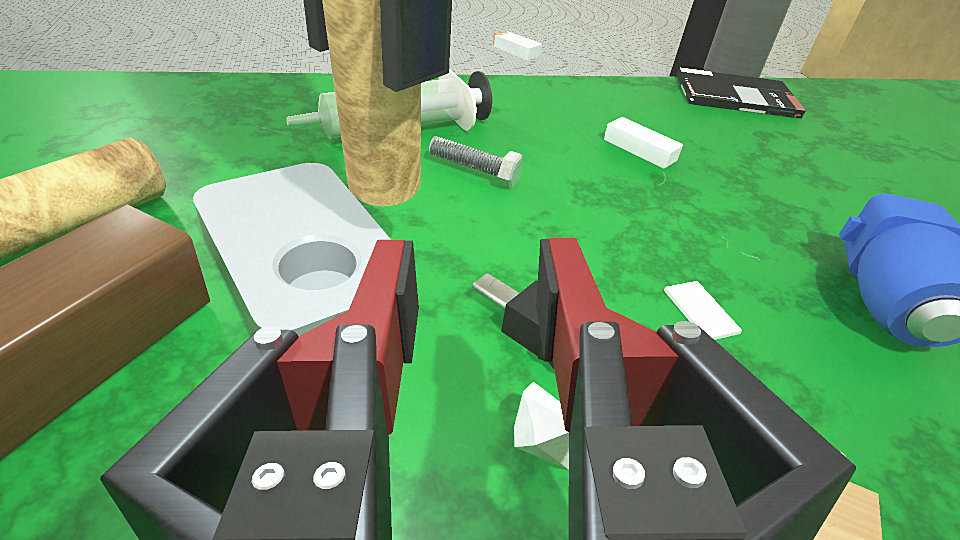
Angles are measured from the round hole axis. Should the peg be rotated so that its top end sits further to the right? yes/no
yes
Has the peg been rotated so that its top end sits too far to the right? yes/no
no
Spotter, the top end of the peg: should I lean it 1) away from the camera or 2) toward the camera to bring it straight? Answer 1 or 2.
1
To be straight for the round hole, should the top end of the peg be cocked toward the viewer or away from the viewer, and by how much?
Away from the viewer, 11°
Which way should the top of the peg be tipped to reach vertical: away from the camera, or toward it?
away
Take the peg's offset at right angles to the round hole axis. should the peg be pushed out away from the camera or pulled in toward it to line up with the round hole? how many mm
pulled in toward the camera, 20.5 mm
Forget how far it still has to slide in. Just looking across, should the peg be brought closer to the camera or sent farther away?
closer
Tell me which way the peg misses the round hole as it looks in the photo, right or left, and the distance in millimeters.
Right, 25.2 millimeters
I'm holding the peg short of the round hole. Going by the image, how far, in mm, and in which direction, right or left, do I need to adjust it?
25.2 mm, left
